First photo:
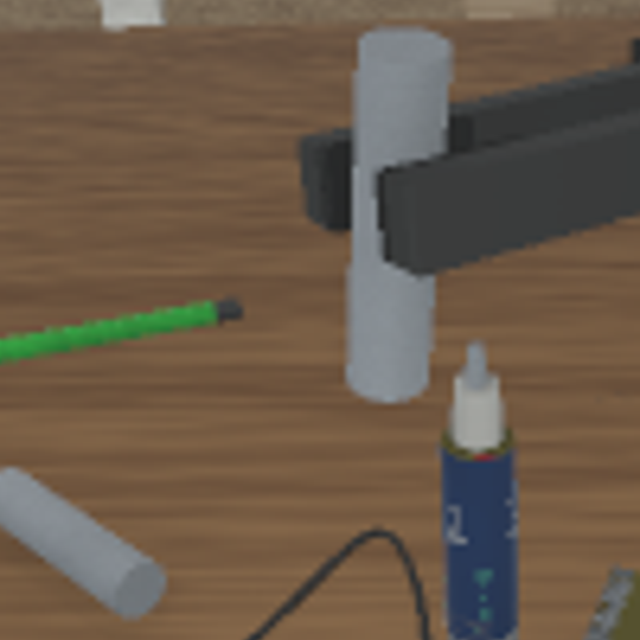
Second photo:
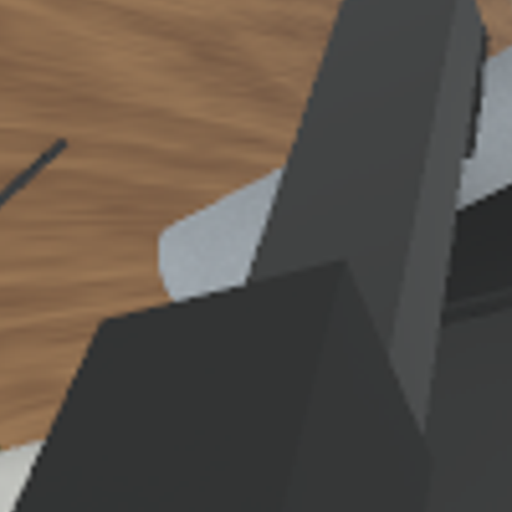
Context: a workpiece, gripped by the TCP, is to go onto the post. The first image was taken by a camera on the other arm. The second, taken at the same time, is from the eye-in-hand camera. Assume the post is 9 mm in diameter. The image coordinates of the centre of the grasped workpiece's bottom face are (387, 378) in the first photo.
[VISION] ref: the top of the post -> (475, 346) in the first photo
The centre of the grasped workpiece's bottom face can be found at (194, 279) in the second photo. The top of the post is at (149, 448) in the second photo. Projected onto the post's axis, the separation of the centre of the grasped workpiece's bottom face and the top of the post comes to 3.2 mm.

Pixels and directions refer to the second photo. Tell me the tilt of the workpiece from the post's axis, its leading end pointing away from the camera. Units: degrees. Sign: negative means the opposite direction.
5
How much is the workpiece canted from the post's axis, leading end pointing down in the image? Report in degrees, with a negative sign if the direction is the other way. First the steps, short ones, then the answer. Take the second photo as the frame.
Leading end at (194, 279)
30 mm back along its center line: (418, 163)
If it were straight, that would be at (440, 197)
The difference has a component of 37.5 px up in the image
At about 9.03 px/mm, that's 37.5 / 9.03 = 4.2 mm
Its rear end leans asin(4.2 / 30) = 8° that way, so its leading end points down in the image
Answer: 8
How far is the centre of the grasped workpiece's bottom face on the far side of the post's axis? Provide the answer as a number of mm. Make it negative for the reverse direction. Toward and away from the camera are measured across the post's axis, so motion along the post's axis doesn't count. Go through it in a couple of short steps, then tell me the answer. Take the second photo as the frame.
The second photo: leading end at (194, 279), post at (149, 448)
The first photo: leading end at (387, 378), post at (475, 346)
Let g be the gap along the axis, d the offset away from the second photo's camera, and s the offset downward in the second photo
s ≈ -15.9 mm
In the second photo it looks 9.4 mm out along the axis: 0.89 g + 0.46 d + 0.02 s = 9.4
In the first photo it looks -14.3 mm across the axis (right is positive): -1.0 d - 0.04 s = -14.3
Solving: g = 3.2 mm, d = 14.9 mm
Answer: 14.9
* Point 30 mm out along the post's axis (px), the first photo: (471, 184)
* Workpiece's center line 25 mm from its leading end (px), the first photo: (394, 245)
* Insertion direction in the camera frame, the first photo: [0.03, 0.92, 0.39]
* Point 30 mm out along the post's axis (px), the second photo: (416, 362)
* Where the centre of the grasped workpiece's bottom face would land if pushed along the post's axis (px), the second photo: (168, 288)
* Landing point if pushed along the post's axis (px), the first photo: (388, 395)
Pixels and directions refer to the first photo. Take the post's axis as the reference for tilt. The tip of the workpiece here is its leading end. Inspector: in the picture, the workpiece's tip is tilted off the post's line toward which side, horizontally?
Left
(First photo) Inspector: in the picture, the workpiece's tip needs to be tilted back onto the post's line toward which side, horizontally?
Right
